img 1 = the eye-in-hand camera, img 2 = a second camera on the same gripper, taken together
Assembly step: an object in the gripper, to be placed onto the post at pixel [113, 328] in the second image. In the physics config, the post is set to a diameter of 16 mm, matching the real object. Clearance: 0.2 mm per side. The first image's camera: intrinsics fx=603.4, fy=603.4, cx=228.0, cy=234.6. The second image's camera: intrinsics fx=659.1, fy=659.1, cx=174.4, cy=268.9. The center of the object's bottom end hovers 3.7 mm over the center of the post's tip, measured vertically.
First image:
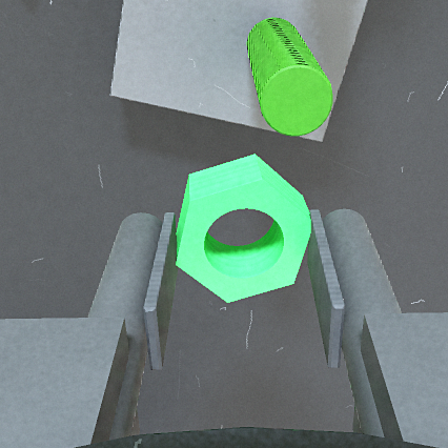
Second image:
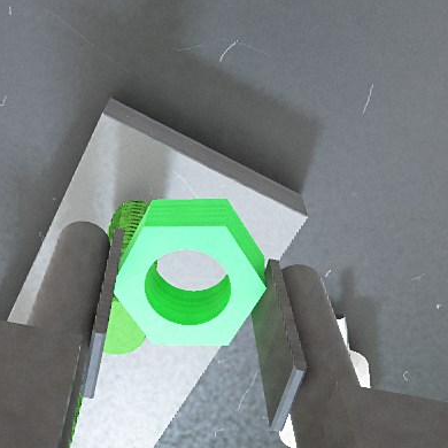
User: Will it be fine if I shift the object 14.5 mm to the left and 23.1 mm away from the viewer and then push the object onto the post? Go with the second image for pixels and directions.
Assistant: No. Swing the object's back end 3 degrees to the right, pivoting on its leading end. Then make that move, and guide it straight on.
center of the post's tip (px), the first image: (296, 102)
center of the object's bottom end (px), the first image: (238, 214)
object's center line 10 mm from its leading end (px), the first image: (242, 235)
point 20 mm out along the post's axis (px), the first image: (310, 134)
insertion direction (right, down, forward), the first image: [-0.02, -0.49, 0.87]
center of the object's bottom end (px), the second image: (192, 256)
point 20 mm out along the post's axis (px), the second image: (101, 383)
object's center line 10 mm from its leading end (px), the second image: (188, 279)
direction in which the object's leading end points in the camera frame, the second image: [0.09, -0.47, 0.88]
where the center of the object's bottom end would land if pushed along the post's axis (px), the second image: (192, 248)
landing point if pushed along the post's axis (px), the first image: (238, 206)
